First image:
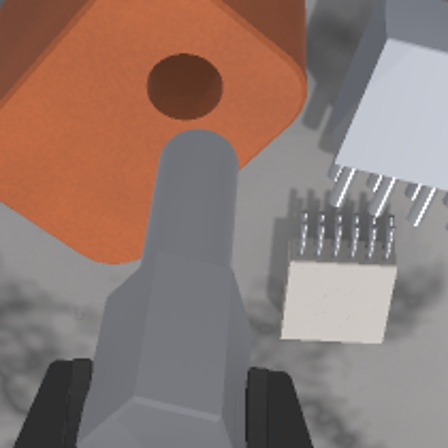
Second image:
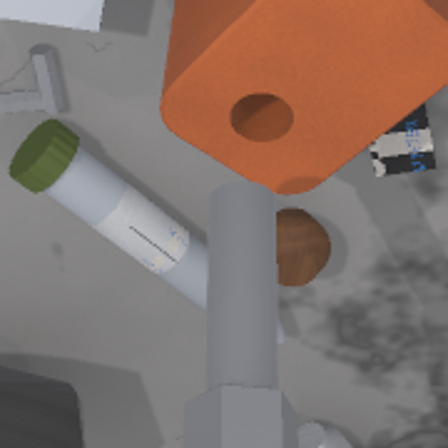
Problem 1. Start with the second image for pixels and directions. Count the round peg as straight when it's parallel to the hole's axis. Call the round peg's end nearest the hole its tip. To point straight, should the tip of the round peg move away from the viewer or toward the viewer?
away

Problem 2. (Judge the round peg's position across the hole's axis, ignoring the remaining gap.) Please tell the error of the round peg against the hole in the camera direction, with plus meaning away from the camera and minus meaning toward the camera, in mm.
+1.8 mm

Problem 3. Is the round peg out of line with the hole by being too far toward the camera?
No

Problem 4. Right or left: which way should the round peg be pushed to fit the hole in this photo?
It should be pushed to the right.
